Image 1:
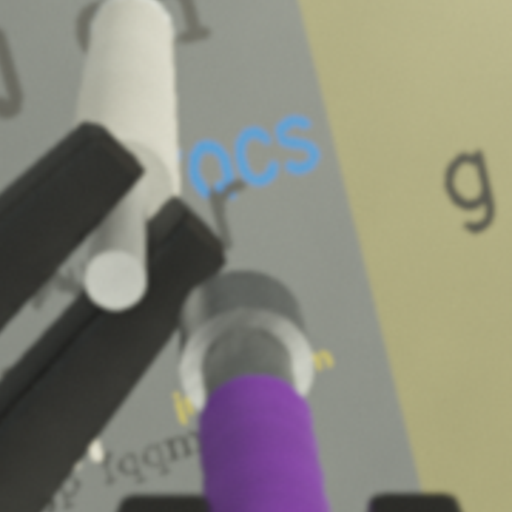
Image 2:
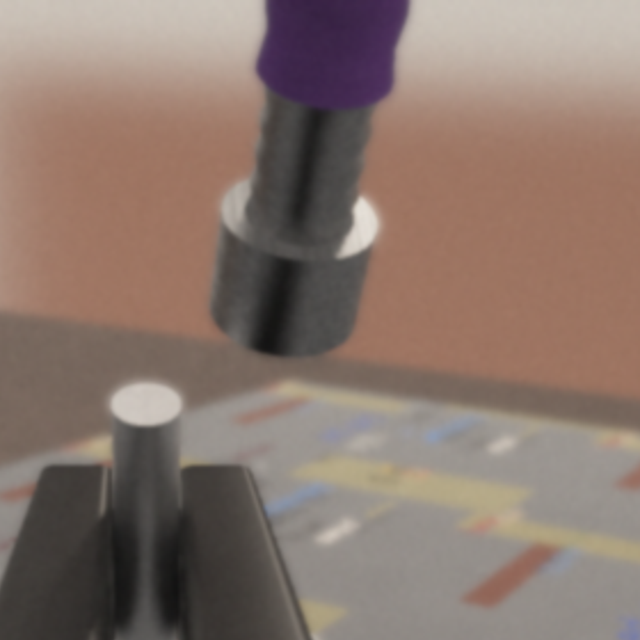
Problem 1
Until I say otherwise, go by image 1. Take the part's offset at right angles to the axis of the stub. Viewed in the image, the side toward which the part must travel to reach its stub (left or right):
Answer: Left
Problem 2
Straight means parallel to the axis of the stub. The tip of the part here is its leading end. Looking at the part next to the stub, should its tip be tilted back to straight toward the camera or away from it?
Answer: Its tip should be tilted back away from the camera.
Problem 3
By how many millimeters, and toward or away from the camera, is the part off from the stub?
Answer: 3 mm away from the camera.
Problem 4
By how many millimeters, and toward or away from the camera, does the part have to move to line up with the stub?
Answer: 3 mm toward the camera.
